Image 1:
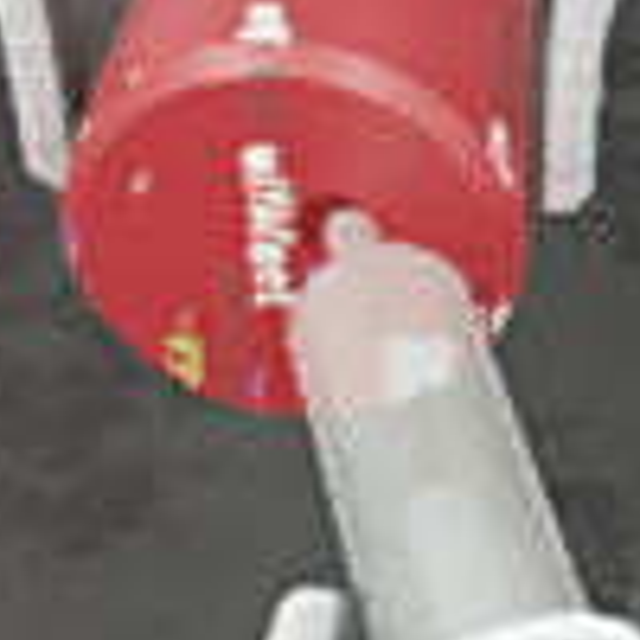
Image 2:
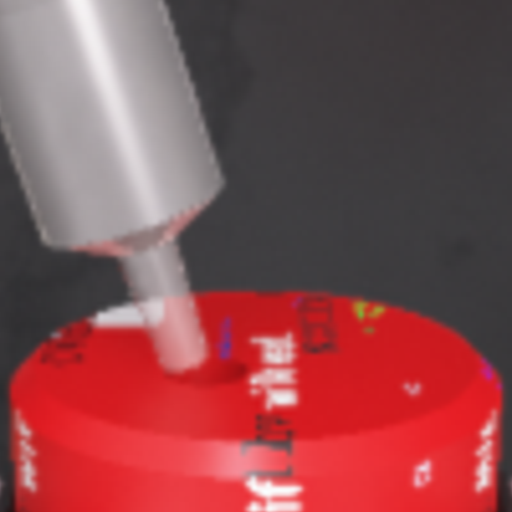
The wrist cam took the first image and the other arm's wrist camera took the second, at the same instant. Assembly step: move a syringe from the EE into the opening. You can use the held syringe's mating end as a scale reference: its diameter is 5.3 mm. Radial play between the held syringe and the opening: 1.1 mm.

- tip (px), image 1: (349, 228)
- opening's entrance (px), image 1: (333, 227)
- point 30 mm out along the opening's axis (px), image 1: (288, 441)
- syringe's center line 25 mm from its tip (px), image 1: (405, 400)
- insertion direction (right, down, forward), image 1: [0.06, -0.67, 0.74]
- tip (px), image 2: (185, 360)
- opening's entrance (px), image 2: (206, 370)
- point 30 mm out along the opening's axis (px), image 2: (202, 26)
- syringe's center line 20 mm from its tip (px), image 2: (110, 144)
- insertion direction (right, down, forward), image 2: [0.00, 0.95, 0.31]
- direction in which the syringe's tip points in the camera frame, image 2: [0.30, 0.91, 0.29]
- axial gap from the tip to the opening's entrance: 1 mm
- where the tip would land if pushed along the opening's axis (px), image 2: (185, 374)
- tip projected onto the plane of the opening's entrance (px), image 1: (351, 220)
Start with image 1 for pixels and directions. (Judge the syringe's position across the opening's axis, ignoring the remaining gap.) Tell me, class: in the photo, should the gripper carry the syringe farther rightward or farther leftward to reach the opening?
It should carry it farther leftward.
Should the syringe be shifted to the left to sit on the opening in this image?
Yes
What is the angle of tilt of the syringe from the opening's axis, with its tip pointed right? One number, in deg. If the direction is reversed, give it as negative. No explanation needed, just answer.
-17.1
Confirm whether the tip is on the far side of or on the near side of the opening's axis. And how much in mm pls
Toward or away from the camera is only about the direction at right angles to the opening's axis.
near side, 1 mm
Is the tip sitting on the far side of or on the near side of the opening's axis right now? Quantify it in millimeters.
near side, 1 mm
